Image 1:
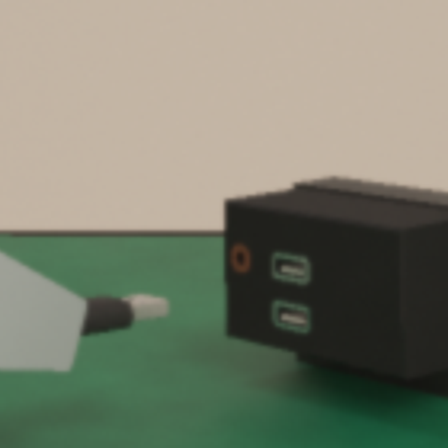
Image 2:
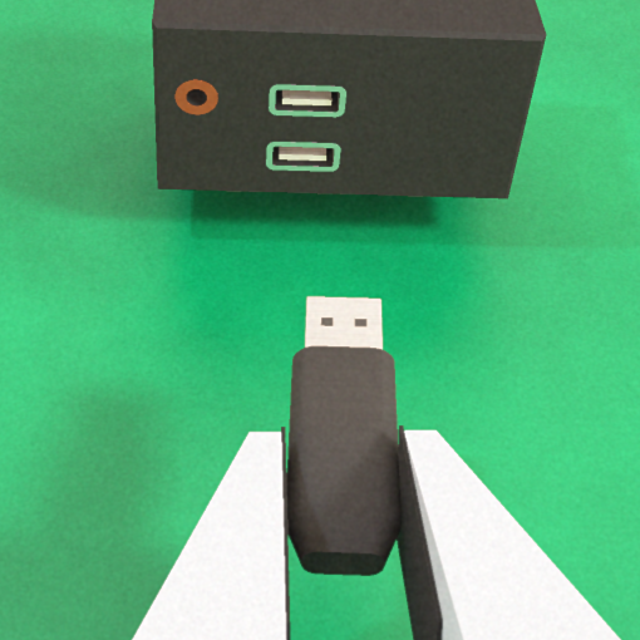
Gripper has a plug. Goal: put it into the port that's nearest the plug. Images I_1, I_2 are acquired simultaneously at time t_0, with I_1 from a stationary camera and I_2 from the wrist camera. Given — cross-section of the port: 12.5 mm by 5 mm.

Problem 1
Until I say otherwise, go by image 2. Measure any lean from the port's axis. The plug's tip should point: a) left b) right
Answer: a
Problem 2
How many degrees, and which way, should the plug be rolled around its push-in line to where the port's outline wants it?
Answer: 3° clockwise.
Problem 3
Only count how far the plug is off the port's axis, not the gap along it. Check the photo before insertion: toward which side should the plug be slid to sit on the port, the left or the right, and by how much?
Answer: The left, 4.3 mm
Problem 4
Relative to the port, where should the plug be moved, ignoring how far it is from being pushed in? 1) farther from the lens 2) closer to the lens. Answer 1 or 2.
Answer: 2
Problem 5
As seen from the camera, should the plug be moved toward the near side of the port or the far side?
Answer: near
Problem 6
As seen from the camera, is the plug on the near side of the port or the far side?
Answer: far
